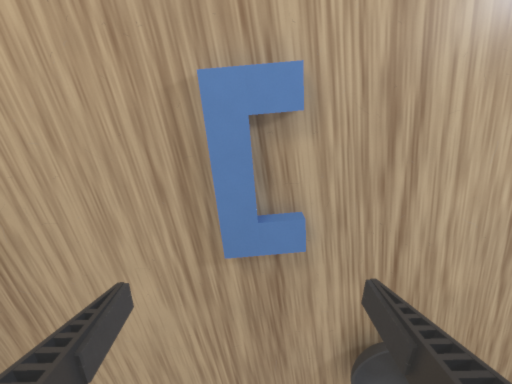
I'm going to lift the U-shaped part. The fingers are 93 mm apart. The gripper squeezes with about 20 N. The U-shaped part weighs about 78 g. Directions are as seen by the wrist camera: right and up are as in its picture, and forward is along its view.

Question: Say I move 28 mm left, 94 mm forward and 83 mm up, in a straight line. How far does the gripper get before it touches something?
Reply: About 113 mm

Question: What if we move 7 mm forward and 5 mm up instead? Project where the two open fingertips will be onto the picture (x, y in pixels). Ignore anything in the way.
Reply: [140, 275] and [356, 273]

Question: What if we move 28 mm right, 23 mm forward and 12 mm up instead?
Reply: [211, 250] and [397, 248]

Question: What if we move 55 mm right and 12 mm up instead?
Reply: [270, 265] and [497, 262]

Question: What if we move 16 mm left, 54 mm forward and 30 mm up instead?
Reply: [152, 210] and [300, 209]
